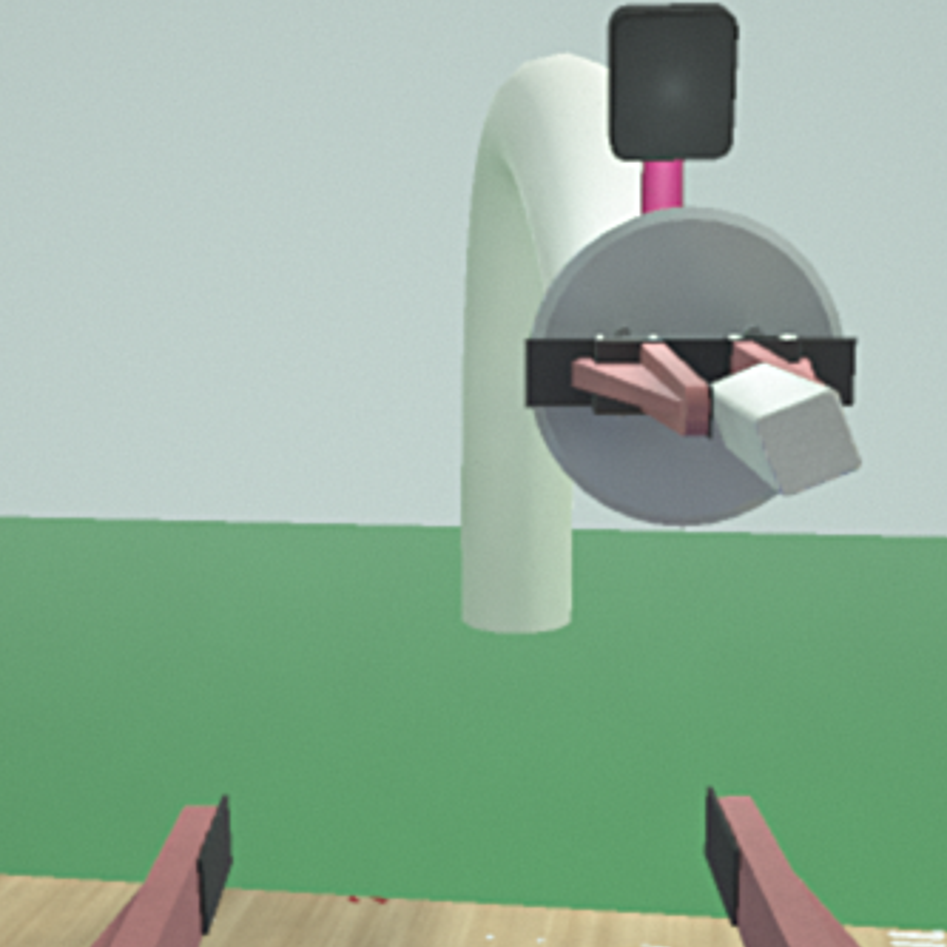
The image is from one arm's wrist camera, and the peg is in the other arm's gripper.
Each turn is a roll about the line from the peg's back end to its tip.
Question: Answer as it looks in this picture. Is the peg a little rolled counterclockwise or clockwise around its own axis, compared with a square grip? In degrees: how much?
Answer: 22.0° counterclockwise
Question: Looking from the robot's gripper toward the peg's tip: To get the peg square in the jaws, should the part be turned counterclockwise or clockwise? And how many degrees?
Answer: 22.0° counterclockwise
